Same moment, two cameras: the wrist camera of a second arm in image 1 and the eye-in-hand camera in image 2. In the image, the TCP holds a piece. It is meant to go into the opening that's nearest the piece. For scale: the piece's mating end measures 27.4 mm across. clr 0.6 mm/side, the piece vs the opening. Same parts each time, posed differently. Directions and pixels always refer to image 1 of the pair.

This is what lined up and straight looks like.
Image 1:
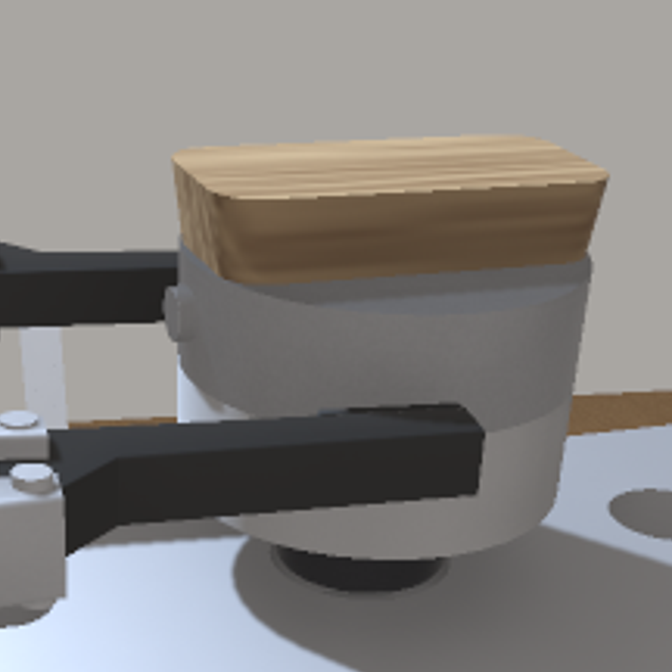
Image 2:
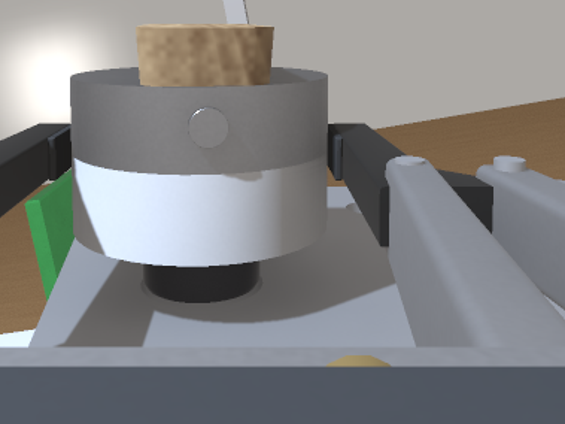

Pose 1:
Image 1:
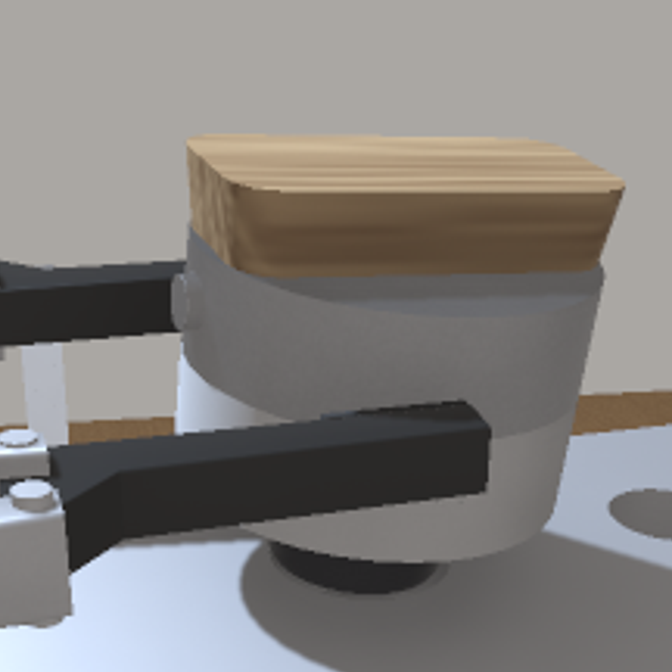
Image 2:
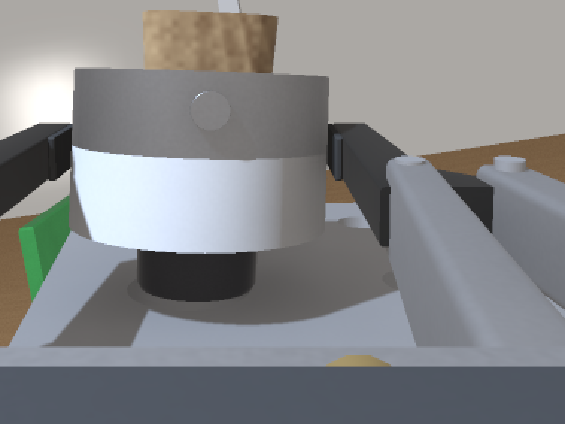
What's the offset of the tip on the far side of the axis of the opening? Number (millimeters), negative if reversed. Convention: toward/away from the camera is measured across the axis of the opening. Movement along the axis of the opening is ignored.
-2
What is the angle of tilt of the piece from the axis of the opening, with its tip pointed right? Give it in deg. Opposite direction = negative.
-3
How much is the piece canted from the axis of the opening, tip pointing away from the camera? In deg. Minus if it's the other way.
0
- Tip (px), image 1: (353, 553)
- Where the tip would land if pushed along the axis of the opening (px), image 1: (353, 561)
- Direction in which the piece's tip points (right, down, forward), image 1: [-0.10, 0.83, 0.55]
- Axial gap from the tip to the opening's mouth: 1 mm
